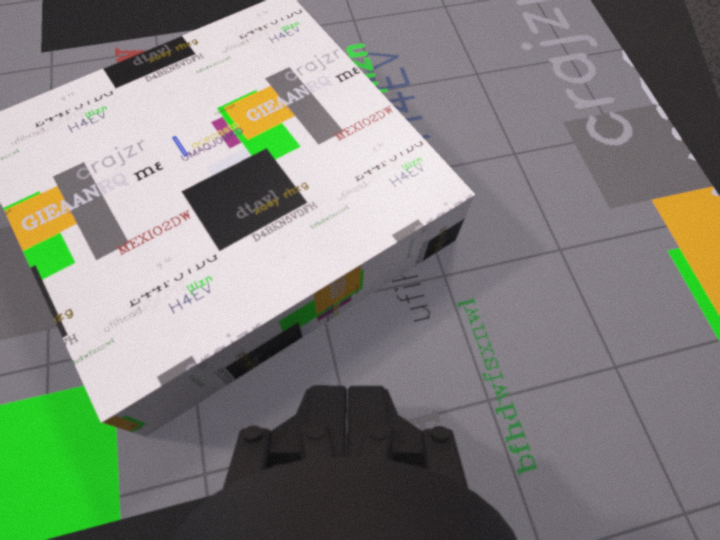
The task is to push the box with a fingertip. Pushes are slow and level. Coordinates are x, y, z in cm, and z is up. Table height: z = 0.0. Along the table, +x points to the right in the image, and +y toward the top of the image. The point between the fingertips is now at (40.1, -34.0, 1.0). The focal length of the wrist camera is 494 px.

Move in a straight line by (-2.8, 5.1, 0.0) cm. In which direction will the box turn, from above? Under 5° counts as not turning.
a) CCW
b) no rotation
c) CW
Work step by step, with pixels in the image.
The push goes from (347, 418) to (265, 259).
In the image, it goes mostly up.
The center of mass is at (225, 186). Projected to the push's height, it's at (228, 195).
The push's line passes through the center of mass.
Pushing up, through the center of mass, slides it with almost no turn.
Answer: b

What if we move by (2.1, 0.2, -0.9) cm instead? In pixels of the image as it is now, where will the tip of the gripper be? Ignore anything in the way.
(416, 415)
